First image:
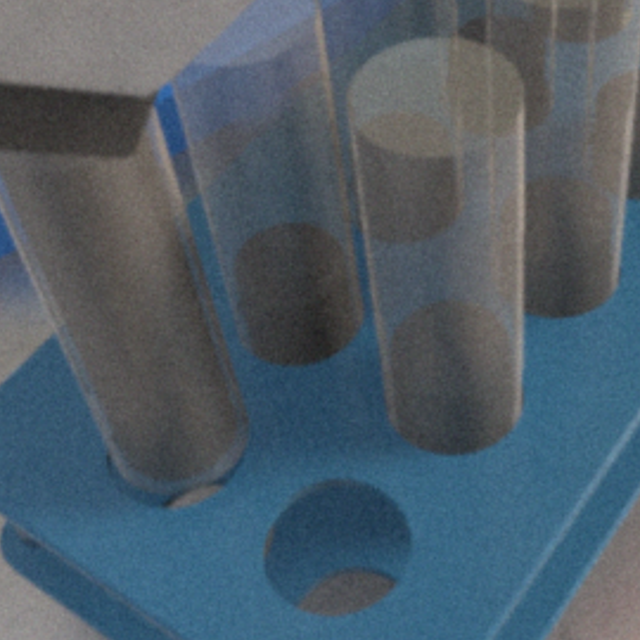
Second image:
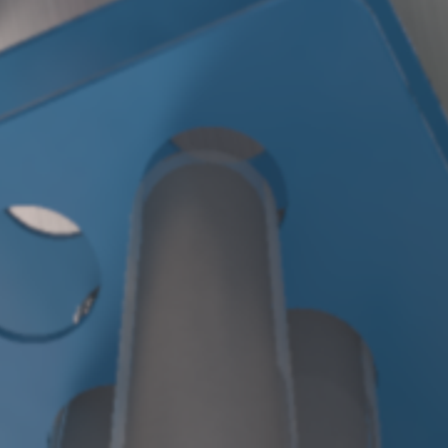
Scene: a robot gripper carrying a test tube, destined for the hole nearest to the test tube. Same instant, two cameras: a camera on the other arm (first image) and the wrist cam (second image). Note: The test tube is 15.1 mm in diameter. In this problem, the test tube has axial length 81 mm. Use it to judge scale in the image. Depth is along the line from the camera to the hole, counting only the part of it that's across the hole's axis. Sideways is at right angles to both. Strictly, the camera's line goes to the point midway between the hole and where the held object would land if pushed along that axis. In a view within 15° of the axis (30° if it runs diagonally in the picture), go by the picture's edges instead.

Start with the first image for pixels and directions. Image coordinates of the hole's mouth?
[177, 446]
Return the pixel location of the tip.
[182, 439]
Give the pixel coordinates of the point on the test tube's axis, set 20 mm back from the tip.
[137, 321]
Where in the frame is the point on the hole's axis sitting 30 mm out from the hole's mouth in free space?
[112, 271]
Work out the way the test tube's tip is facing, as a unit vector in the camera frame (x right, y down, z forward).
[0.11, 0.68, 0.72]
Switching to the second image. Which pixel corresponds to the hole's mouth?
[213, 197]
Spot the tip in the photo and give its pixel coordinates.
[204, 212]
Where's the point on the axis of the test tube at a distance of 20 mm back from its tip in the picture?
[204, 329]
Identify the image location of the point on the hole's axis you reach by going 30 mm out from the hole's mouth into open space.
[197, 381]
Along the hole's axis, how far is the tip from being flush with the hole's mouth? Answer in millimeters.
1.9 mm
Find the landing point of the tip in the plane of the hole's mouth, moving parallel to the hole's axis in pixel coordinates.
[205, 202]
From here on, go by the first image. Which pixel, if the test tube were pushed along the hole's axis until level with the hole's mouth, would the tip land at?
[185, 449]
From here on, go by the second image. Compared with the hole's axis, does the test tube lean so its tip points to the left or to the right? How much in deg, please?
3° left
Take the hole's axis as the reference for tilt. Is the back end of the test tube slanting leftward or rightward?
It slants rightward.
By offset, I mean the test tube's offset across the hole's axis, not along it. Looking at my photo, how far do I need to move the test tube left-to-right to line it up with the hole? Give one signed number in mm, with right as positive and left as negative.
+0.8 mm
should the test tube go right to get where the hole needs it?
yes
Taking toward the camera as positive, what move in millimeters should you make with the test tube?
0.7 mm
